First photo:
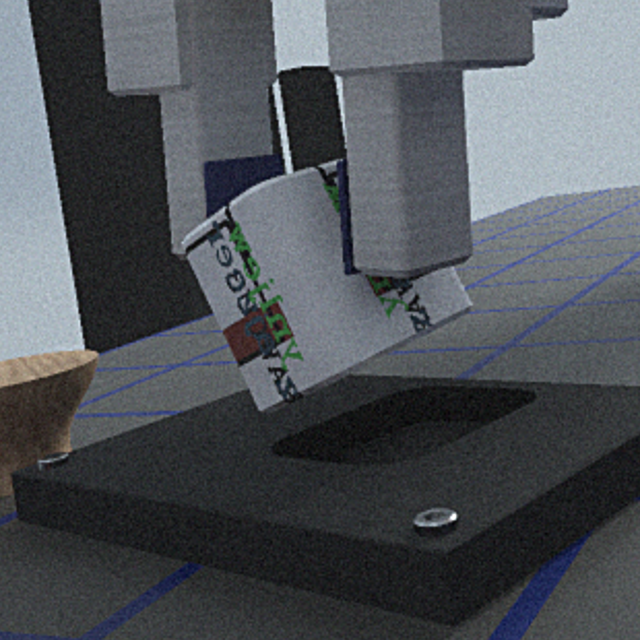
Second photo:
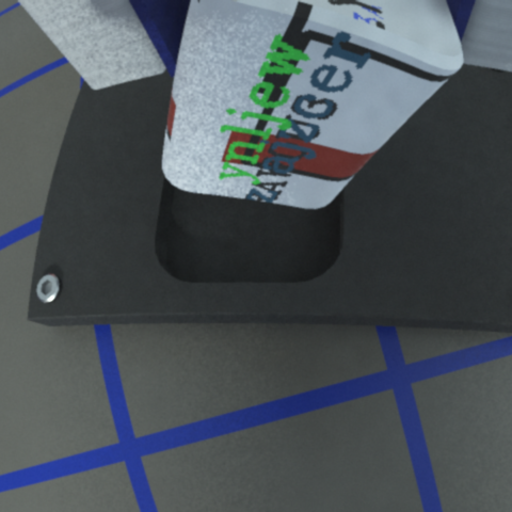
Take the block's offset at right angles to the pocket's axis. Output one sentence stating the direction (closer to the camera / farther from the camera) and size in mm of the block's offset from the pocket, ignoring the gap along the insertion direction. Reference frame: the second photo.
The block is 4.4 mm farther from the camera.
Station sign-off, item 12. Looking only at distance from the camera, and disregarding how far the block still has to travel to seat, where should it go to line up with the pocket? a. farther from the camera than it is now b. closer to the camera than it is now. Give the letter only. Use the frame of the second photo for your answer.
b
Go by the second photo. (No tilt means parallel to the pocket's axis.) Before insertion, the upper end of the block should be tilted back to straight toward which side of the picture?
Left
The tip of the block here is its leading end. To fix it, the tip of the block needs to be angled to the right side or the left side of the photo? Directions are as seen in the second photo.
It needs to be angled to the right side.
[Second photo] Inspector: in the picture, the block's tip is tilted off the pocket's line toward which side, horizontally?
Left
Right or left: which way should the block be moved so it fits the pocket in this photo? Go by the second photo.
left
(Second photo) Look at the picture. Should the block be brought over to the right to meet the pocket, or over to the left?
left
